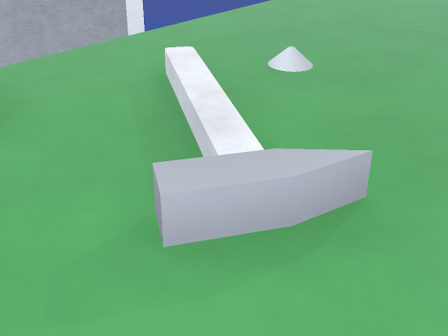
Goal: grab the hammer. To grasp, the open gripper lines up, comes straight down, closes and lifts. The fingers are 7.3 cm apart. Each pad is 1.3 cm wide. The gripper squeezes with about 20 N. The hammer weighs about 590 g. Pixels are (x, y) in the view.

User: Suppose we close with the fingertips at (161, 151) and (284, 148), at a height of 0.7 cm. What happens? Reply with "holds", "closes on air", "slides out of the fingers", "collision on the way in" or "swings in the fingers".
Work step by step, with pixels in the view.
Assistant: Way in: clear.
The fingers overlap it by 1.4 cm from their tips.
Width at the pads: 2.8 cm
Once gripped, the pads press on it about 10° from head-on.
Weight: about 590 g
Center of mass: (241, 177), 4.4 cm horizontally from the middle of where it's gripped
That's more twist than the pads can resist.
Answer: swings in the fingers
